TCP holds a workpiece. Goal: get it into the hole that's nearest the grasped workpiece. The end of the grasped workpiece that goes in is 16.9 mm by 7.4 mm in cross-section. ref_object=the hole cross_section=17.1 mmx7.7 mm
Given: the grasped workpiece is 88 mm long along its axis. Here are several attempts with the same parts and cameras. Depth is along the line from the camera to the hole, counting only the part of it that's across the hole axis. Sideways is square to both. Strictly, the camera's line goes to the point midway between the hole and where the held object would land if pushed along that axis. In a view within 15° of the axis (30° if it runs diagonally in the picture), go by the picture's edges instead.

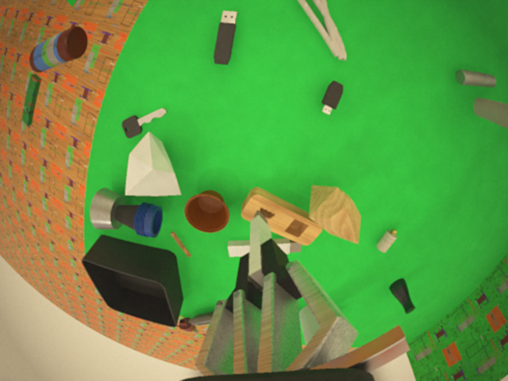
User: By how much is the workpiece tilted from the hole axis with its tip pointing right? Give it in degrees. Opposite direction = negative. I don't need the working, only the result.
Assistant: -1
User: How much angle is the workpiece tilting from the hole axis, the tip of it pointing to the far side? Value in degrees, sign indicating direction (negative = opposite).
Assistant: 7
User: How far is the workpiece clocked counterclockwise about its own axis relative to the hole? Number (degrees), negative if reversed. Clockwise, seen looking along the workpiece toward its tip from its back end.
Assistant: -22
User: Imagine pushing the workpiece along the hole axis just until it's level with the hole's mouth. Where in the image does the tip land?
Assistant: [260, 216]

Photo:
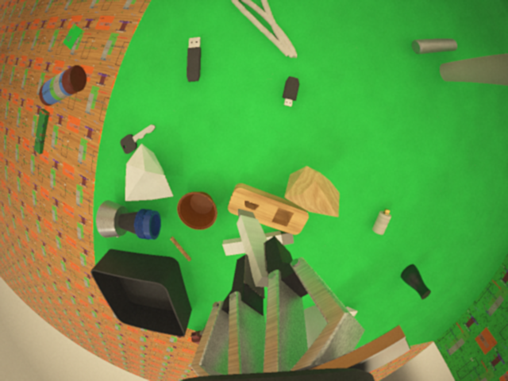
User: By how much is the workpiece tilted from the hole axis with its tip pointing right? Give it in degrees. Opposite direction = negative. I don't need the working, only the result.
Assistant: -14
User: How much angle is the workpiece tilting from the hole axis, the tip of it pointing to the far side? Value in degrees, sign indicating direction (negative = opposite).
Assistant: -5
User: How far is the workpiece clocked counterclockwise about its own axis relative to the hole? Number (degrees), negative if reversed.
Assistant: -1
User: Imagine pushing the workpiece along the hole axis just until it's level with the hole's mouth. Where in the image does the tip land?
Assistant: [245, 204]

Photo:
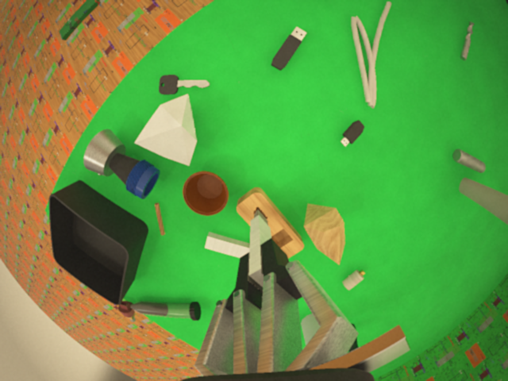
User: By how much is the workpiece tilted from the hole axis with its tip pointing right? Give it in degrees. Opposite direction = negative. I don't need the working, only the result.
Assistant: 0
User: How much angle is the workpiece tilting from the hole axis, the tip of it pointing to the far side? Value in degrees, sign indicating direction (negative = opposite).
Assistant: 0
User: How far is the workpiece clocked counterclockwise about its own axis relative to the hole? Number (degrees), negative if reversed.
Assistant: 0
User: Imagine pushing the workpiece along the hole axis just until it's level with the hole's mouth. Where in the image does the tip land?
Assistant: [259, 215]

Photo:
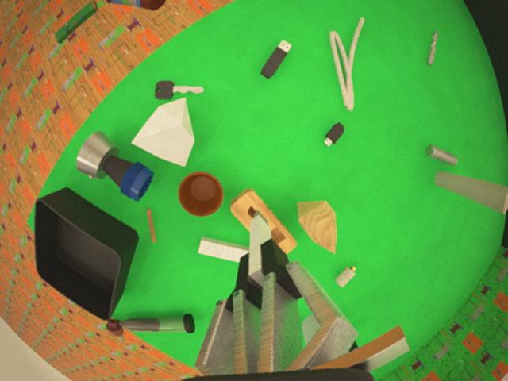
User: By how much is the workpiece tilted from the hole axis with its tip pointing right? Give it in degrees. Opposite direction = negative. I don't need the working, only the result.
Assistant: 9
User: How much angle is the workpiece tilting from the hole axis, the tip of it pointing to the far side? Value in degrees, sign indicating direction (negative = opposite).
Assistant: -3
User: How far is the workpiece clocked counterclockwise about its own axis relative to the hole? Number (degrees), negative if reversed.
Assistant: 0
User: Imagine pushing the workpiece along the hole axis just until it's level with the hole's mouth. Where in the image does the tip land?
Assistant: [258, 213]

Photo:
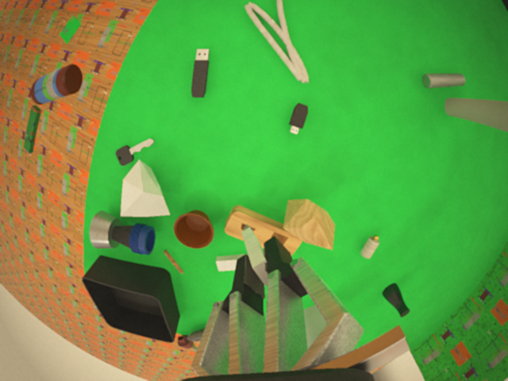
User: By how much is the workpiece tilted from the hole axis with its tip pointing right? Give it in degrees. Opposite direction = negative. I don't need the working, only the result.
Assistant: -7
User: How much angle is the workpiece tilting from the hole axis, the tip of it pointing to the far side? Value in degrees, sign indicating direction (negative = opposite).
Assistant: 15
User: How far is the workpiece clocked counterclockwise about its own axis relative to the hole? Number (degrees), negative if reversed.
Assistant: -34
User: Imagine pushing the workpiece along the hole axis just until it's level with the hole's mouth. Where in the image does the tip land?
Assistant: [248, 225]

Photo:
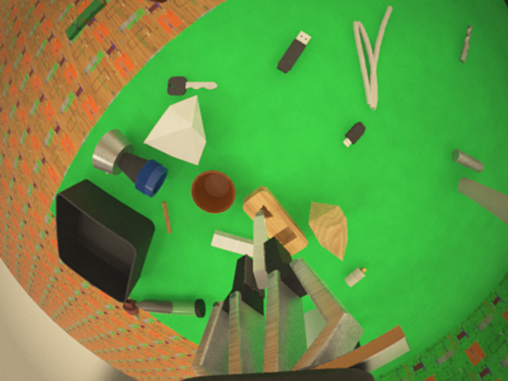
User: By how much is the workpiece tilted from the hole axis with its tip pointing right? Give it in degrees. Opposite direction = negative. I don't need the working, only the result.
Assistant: 0
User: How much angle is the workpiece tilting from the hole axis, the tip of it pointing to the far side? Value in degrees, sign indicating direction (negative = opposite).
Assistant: 0
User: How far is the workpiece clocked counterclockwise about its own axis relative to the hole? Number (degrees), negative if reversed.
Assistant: -28
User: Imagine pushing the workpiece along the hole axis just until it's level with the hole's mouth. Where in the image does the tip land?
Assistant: [259, 211]

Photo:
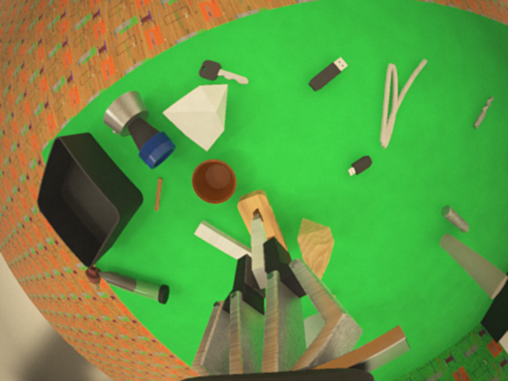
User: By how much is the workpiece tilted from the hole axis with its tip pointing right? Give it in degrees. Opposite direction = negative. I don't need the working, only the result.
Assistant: -3
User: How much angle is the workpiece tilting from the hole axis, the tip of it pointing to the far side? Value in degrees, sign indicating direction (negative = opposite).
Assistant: 1
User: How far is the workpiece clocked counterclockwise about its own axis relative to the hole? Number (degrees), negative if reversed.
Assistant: -4
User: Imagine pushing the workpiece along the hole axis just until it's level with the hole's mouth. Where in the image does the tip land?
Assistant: [257, 216]

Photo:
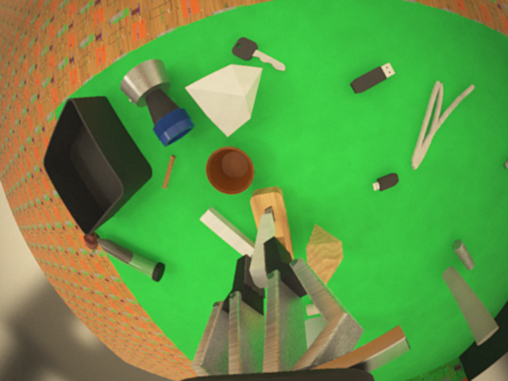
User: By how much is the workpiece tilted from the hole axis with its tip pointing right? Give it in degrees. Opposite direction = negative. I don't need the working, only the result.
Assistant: 0
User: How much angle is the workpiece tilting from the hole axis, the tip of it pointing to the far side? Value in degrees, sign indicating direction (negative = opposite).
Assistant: 0
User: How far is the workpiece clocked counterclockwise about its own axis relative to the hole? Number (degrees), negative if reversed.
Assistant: 0
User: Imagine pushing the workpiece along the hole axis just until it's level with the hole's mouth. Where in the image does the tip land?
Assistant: [269, 214]
